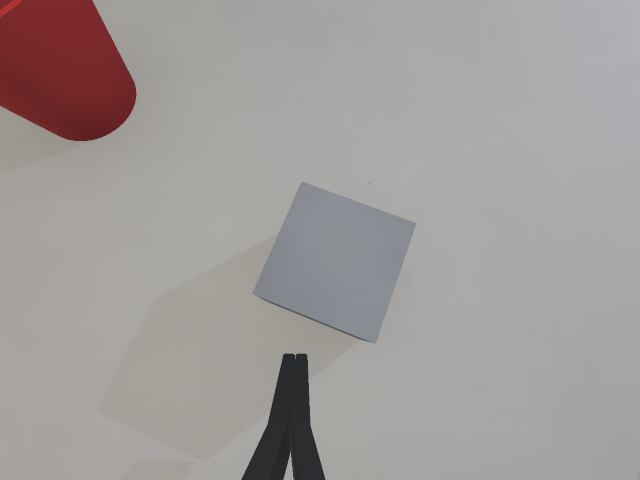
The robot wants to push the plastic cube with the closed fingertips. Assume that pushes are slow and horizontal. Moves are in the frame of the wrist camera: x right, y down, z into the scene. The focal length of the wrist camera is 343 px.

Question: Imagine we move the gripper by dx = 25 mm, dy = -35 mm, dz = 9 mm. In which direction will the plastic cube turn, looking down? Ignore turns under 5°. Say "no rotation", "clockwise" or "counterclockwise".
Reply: counterclockwise

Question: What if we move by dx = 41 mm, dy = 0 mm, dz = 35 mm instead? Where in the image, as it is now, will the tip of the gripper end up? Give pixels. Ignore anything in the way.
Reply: [383, 343]

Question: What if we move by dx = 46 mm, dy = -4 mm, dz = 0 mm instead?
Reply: [412, 360]
